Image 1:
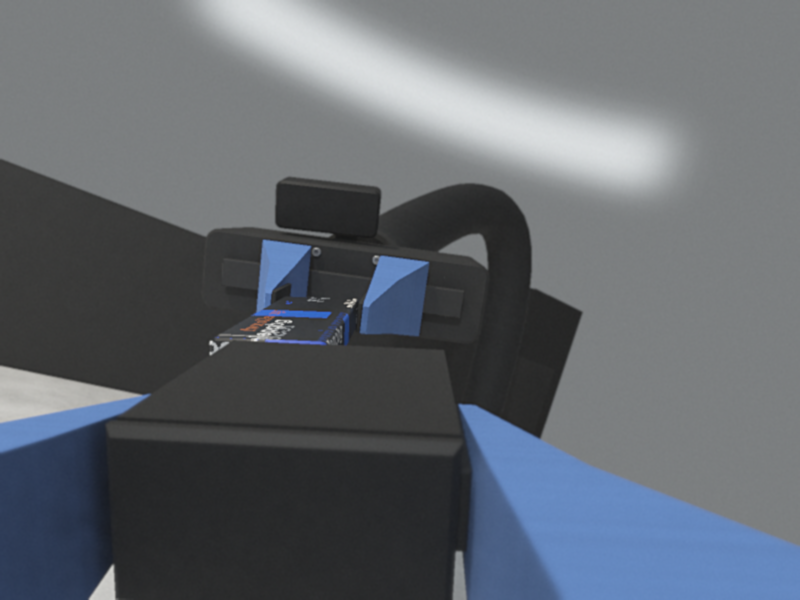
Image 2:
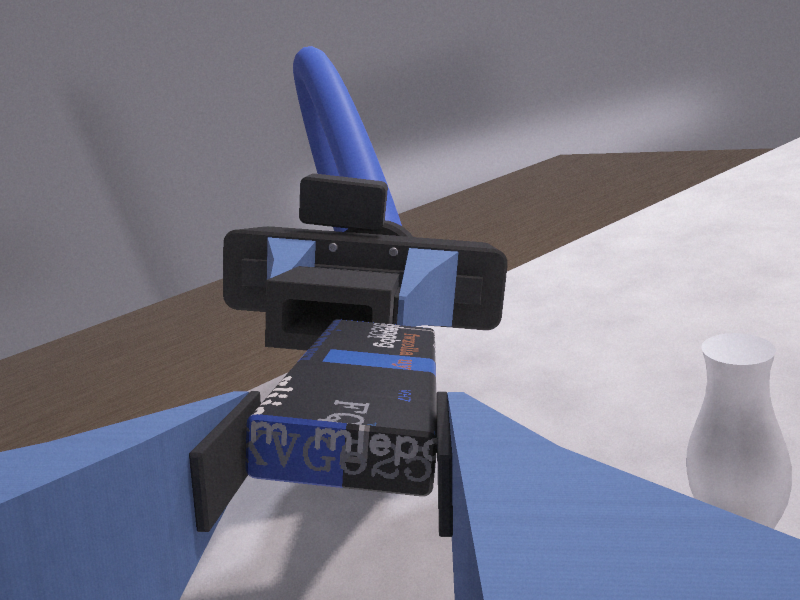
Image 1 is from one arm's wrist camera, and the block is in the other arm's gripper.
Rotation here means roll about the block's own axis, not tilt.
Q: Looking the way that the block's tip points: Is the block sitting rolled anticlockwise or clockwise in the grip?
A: clockwise

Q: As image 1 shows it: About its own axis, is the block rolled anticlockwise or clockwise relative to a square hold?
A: anticlockwise
